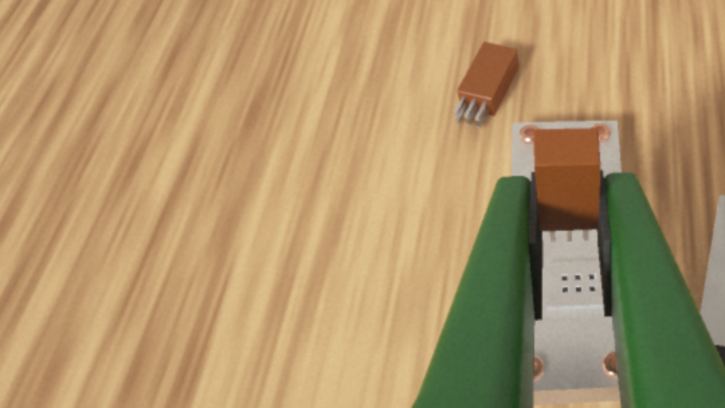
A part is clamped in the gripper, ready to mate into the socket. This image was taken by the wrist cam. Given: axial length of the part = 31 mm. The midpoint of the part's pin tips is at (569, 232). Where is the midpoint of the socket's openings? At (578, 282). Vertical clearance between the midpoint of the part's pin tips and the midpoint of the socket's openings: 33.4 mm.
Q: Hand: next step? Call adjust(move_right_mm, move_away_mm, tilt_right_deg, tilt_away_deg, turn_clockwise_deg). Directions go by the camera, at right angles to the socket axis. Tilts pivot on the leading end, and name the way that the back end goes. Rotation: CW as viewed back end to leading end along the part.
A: adjust(1.8, 6.4, 0, 4, 0)
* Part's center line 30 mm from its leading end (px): (566, 149)
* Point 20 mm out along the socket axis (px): (577, 240)
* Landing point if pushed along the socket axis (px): (572, 305)
